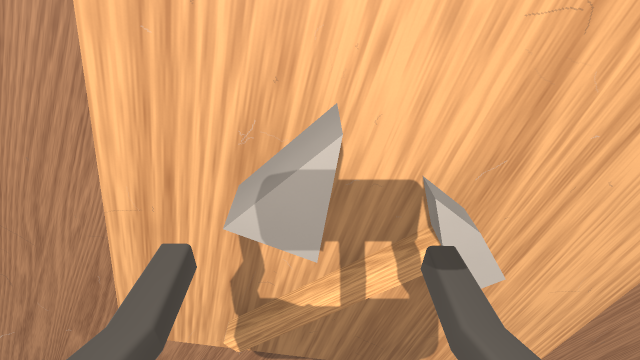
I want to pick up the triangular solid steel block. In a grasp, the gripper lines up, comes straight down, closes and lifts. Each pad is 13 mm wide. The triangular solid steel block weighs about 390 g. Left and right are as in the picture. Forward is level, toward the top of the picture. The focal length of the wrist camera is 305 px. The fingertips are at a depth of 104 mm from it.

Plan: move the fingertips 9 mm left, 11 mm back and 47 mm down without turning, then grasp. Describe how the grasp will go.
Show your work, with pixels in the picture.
Open fingertips: (212, 198) and (372, 200)
Their height above the table: 15 mm
Way in: clear.
The fingers overlap it by 19 mm from their tips.
Width at the pads: 44 mm
Once gripped, the pads press on it head-on.
Weight: about 390 g
Center of mass: (294, 191), 11 mm horizontally from the middle of where it's gripped
The pads can hold that.
Answer: It's held firmly, and lifts cleanly.

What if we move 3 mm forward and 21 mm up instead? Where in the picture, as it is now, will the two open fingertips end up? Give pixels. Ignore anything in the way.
(165, 308) and (448, 309)

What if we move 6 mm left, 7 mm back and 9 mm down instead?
(189, 251) and (395, 253)
